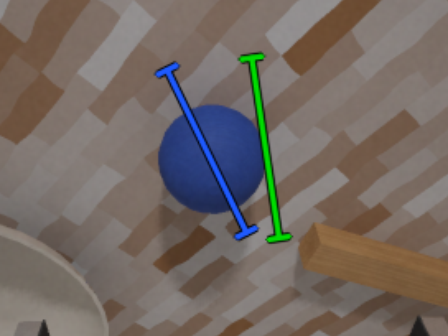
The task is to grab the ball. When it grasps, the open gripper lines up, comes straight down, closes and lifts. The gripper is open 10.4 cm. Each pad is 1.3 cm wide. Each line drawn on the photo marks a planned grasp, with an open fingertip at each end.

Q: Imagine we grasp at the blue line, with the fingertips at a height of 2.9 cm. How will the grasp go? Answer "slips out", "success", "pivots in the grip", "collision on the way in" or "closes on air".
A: success
